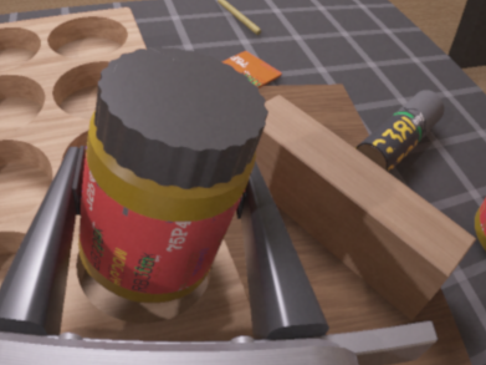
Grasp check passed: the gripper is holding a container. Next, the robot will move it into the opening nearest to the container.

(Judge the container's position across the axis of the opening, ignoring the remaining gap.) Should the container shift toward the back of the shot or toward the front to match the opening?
Toward the front
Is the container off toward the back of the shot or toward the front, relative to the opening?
Toward the back
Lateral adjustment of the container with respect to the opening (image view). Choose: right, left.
Left
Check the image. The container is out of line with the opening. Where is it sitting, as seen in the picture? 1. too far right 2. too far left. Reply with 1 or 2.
1
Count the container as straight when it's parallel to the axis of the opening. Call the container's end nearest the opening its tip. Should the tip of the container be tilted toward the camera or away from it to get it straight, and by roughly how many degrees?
Away from the camera, 2.7°
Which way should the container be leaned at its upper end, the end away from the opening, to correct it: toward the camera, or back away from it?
Toward the camera
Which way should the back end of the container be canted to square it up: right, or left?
It should be canted left.
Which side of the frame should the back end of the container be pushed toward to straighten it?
Left
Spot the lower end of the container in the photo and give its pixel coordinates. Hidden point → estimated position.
(145, 248)
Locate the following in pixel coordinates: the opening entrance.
(143, 262)
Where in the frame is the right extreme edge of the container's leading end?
(204, 251)
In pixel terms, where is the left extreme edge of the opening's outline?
(76, 263)
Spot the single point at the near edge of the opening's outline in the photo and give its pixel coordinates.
(146, 323)
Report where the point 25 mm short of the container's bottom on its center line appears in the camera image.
(157, 198)
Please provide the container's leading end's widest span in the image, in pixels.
122
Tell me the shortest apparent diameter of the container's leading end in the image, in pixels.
96
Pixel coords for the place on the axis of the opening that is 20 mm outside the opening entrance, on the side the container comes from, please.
(142, 228)
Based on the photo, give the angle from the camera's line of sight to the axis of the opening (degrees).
31.9
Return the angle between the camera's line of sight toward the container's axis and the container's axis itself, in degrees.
37.4
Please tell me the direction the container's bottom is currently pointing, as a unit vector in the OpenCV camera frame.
[-0.19, 0.81, 0.56]
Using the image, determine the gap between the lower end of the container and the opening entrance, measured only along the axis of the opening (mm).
7
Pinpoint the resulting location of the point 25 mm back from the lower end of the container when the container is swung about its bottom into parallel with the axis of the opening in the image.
(143, 201)
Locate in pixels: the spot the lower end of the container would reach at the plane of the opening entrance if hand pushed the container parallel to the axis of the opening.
(145, 259)
